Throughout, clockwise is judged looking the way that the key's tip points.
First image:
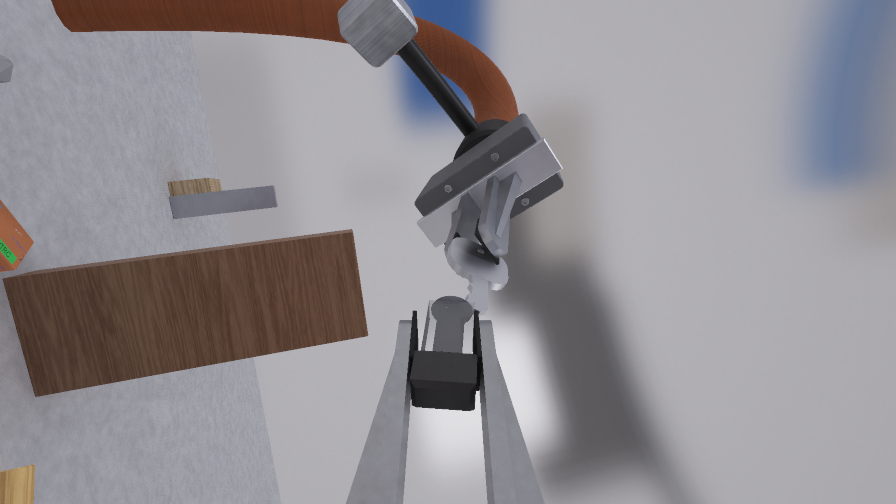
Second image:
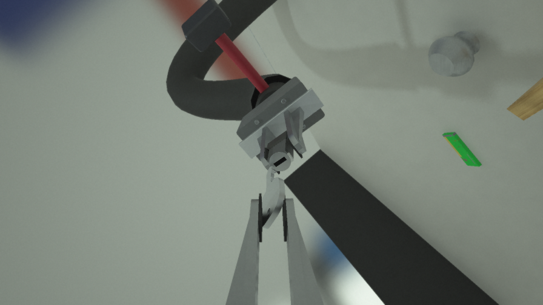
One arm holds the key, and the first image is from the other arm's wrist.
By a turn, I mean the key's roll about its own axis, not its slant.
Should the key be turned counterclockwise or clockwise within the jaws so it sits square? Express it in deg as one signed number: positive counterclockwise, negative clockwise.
27
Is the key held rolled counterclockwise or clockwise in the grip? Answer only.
clockwise
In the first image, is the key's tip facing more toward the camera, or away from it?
toward
